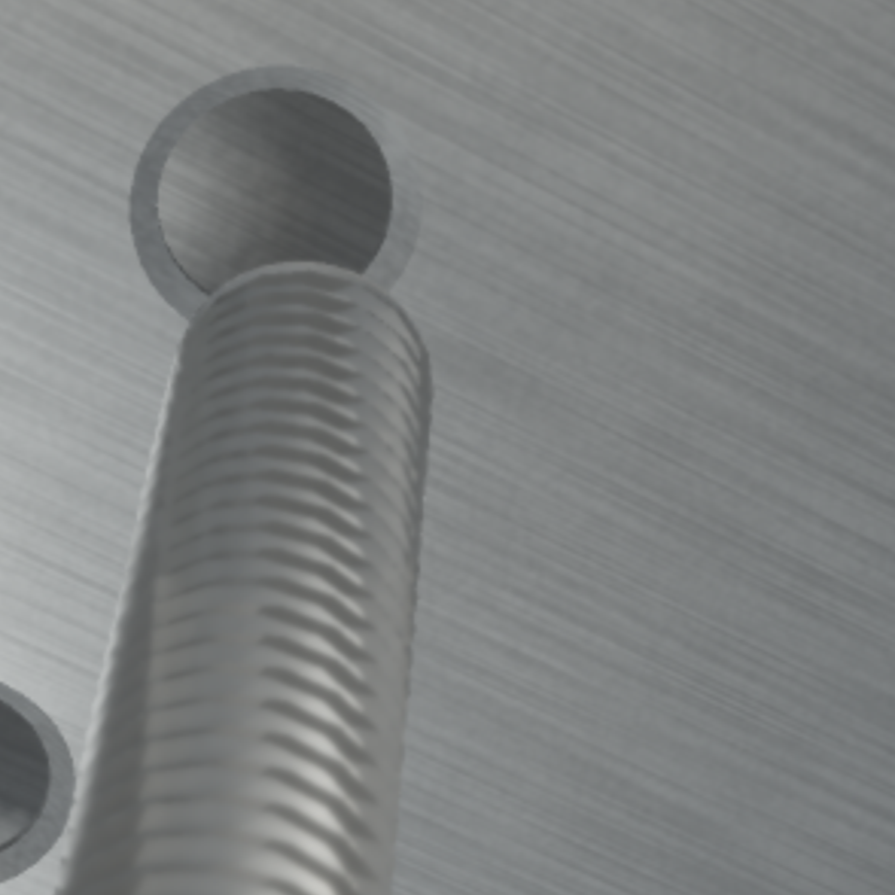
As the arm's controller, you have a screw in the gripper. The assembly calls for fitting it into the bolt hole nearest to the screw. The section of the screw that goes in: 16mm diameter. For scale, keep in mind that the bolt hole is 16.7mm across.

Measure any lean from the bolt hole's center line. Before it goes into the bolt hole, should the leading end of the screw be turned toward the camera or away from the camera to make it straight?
away
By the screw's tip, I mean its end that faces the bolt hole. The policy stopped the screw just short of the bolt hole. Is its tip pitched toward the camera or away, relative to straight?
Its tip is pitched toward the camera.
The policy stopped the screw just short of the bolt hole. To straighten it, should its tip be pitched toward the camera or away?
Its tip should be pitched away from the camera.
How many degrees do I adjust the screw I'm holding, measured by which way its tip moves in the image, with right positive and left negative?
-8.4°
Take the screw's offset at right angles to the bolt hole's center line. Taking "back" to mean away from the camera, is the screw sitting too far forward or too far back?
too far forward
